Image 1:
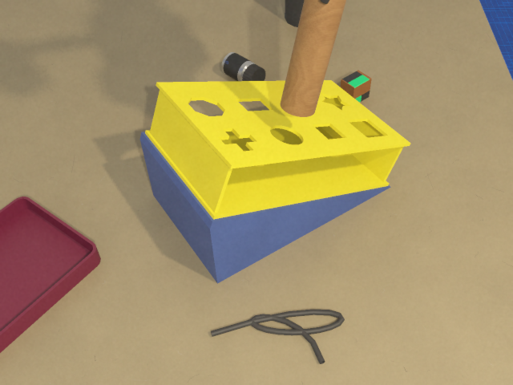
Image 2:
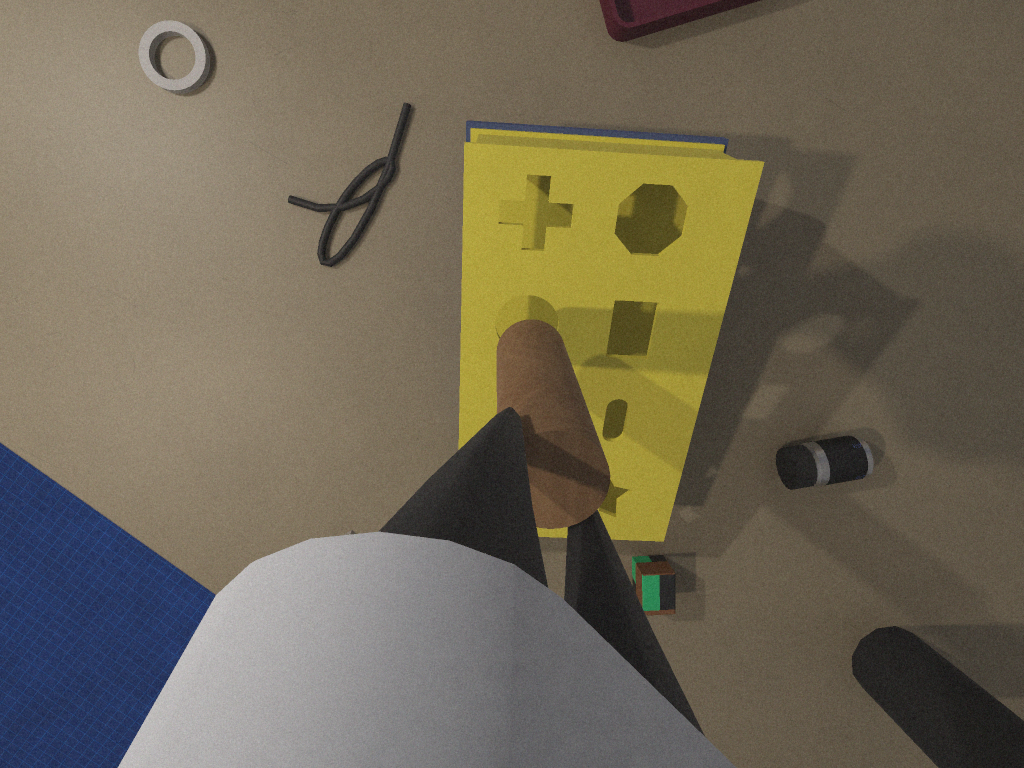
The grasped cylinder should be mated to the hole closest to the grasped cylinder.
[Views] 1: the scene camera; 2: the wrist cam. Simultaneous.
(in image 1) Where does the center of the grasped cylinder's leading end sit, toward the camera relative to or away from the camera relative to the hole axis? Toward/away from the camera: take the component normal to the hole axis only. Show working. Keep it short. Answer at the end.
Image 1: tip at (297, 107), hole at (286, 134)
Image 2: tip at (530, 352), hole at (527, 324)
Let g be the gap along the axis, d the offset away from image 1's camera, and s the offset to the right in image 1
s ≈ 0.0 mm
In image 1 it looks 22.2 mm out along the axis: 0.89 g + 0.45 d = 22.2
In image 2 it looks 0.6 mm across the axis (right is positive): 0.56 d - 0.83 s = 0.6
Solving: g = 24.4 mm, d = 1.1 mm
Final answer: away

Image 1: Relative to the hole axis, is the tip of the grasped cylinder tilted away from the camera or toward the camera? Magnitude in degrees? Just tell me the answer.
away, 6 degrees

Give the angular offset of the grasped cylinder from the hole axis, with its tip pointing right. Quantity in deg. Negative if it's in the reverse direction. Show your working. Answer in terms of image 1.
Tip at (297, 107)
50 mm back along its center line: (313, 45)
If it were straight, that would be at (321, 45)
The difference has a component of 7.5 px left
At about 1.43 px/mm, that's 7.5 / 1.43 = 5.2 mm
Its rear end leans asin(5.2 / 50) = 6° that way, so its tip points right
Final answer: 6

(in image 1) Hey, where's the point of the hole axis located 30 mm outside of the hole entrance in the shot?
(300, 101)

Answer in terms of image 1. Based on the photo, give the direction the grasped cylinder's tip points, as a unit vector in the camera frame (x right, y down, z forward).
[-0.17, 0.76, 0.63]

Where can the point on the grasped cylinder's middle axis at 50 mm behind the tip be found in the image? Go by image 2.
(539, 403)

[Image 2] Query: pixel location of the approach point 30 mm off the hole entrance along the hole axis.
(529, 357)

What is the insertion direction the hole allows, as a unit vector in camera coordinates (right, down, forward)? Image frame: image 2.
[-0.01, -0.50, 0.87]

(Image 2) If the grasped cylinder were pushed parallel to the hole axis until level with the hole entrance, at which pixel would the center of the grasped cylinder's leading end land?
(528, 326)

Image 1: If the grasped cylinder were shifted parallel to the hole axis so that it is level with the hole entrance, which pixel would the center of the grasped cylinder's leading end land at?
(287, 134)

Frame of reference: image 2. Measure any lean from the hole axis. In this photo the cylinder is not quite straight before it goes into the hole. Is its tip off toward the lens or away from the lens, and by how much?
Away from the lens, 8°

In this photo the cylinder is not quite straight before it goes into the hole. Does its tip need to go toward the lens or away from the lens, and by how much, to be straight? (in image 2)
Toward the lens, 8°
